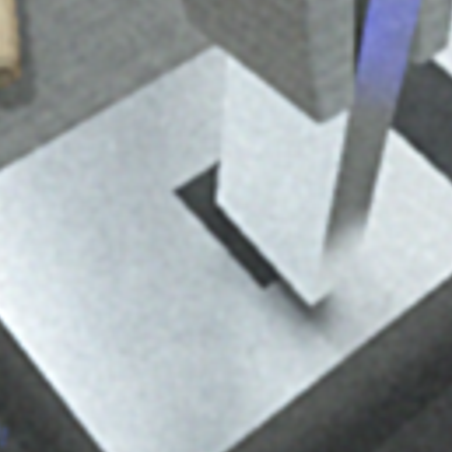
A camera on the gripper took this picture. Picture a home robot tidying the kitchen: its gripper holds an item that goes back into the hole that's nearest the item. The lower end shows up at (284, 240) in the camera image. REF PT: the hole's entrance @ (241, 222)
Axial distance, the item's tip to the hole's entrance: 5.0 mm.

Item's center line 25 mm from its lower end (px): (302, 127)
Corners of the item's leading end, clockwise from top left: (227, 207), (260, 185), (344, 274), (310, 299)
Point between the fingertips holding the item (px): (316, 32)
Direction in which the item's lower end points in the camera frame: [-0.11, 0.66, 0.74]
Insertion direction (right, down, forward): [-0.08, 0.69, 0.72]
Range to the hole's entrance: 17.7 cm
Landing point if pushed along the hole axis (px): (282, 261)

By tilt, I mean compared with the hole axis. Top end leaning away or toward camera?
toward

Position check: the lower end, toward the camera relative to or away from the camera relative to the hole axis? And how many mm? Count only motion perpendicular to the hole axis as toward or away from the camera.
Toward, 5.7 mm

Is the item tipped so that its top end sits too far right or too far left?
right

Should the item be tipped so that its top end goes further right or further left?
left
